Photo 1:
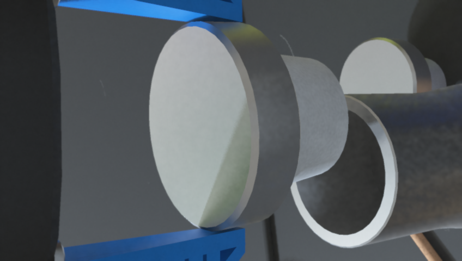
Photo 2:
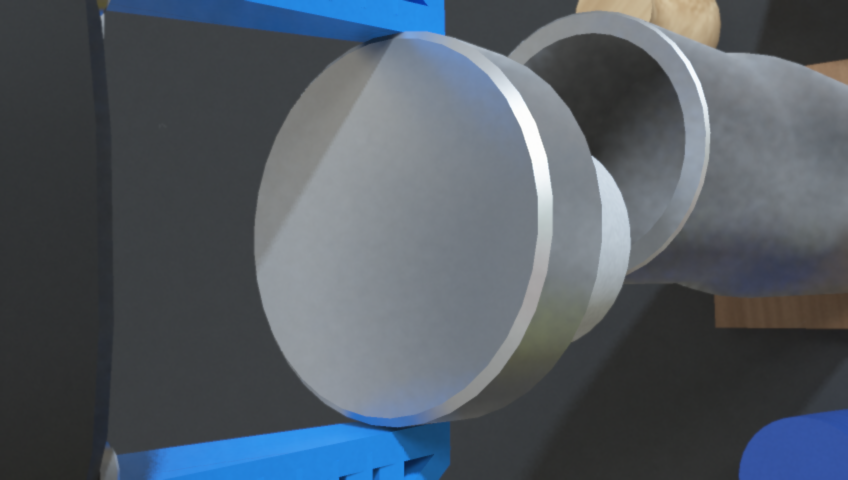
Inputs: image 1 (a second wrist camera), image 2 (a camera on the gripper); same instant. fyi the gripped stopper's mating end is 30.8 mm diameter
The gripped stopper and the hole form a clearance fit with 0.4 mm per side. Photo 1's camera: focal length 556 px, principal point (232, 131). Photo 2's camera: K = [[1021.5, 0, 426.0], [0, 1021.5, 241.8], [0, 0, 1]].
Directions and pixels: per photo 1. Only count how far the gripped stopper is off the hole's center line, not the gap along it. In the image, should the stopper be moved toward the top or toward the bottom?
Bottom
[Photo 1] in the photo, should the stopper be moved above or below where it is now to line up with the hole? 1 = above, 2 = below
2
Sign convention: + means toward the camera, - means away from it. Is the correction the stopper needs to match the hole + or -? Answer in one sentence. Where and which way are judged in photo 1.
The correction is -.
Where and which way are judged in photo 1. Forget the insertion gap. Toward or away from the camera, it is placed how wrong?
Too much toward the camera
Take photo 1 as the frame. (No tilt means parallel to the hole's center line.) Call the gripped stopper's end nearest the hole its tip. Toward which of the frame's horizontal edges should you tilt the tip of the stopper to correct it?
Toward the bottom edge
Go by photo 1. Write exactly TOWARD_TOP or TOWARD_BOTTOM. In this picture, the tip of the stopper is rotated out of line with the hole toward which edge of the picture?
TOWARD_TOP
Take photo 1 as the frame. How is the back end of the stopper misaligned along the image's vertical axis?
Tilted down
